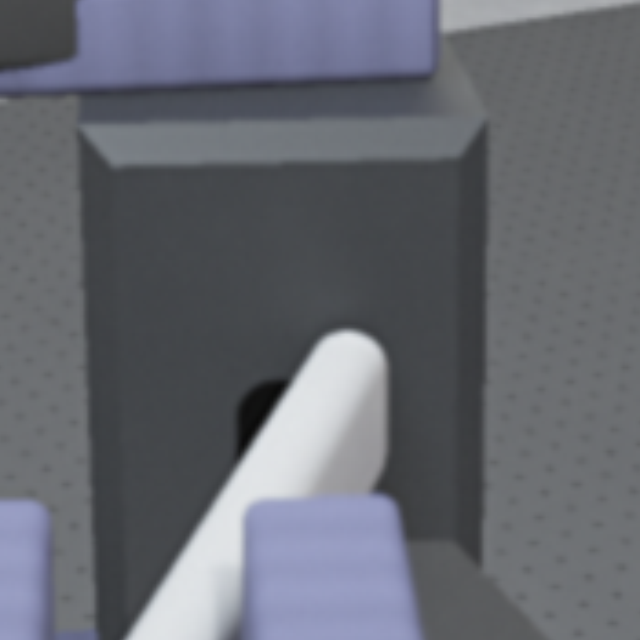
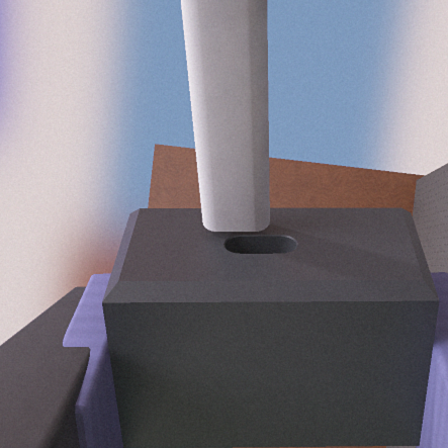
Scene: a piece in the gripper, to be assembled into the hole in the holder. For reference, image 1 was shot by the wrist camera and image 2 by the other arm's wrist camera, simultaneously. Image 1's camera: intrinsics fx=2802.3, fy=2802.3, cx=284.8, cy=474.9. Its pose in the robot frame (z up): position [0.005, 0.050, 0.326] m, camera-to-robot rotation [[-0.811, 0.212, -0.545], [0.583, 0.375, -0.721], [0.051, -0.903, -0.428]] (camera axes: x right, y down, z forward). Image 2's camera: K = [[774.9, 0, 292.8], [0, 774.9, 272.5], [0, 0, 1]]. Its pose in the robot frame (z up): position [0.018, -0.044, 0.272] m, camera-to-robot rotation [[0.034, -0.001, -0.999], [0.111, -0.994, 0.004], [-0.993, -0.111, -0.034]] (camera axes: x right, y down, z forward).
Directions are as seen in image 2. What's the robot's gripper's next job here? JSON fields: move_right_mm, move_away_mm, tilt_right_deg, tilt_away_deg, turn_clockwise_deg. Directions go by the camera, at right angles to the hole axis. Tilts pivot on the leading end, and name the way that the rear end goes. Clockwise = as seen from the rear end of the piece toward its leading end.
{"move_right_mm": 2.5, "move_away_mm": -3.2, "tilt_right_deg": 1, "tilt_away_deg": 14, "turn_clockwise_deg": -1}
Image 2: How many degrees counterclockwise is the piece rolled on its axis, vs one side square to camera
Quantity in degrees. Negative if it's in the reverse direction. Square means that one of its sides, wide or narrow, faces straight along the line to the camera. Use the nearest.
-4
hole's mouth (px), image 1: (278, 461)
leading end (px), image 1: (348, 411)
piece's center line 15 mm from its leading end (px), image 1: (281, 528)
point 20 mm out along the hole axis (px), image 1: (303, 635)
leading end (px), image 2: (236, 220)
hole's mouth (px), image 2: (260, 243)
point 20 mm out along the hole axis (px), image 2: (258, 54)
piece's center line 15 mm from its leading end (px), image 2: (229, 103)
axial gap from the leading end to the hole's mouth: 1.0 mm
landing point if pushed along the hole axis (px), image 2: (236, 229)
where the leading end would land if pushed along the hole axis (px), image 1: (346, 403)
